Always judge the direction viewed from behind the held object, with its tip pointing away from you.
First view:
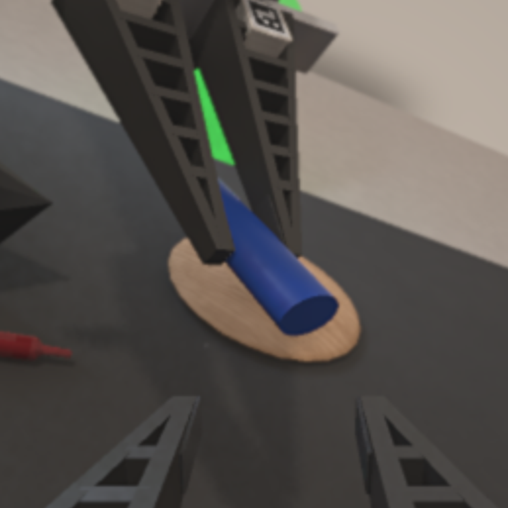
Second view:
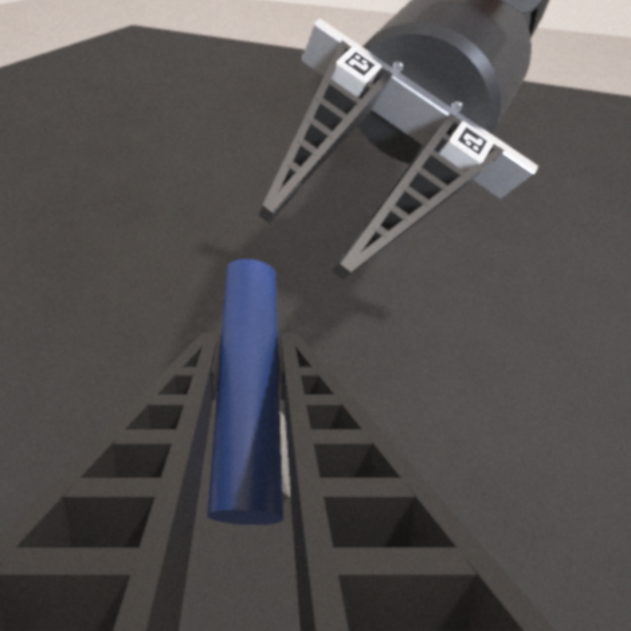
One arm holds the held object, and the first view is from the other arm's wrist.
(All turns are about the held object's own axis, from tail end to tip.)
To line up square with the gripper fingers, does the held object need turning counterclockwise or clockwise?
Counterclockwise
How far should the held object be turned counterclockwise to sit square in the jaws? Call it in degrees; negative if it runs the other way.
17
